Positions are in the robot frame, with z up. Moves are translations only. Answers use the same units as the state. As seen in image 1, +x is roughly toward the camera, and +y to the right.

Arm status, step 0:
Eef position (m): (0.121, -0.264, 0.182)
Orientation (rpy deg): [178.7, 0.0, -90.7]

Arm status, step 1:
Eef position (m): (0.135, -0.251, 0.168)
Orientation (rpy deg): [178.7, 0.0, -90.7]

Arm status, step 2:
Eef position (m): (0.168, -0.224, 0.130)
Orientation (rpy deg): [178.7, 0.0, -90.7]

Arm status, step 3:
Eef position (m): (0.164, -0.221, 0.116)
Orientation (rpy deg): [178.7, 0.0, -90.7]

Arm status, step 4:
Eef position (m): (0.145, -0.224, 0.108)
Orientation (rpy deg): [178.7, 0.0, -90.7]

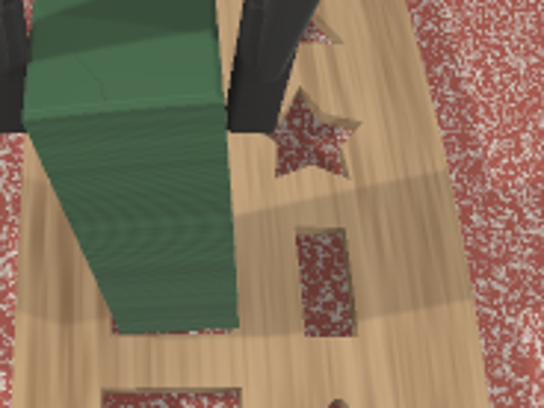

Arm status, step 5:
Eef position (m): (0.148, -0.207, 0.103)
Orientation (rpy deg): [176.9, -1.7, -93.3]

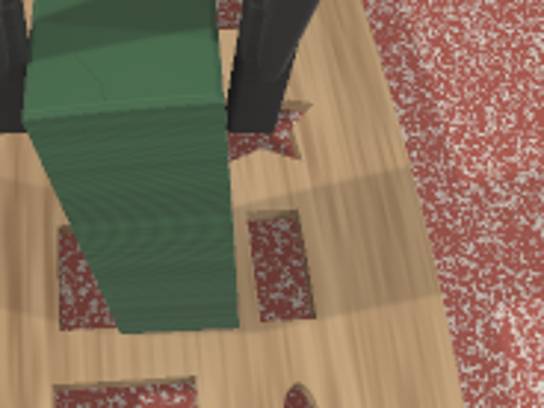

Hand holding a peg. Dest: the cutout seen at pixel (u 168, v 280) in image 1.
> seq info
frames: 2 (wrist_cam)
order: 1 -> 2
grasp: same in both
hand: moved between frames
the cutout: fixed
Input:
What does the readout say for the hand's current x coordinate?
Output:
0.148 m
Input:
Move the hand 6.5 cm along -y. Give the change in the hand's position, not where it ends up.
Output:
(0.000, -0.065, 0.000)
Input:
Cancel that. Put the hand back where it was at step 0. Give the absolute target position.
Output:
(0.121, -0.264, 0.182)
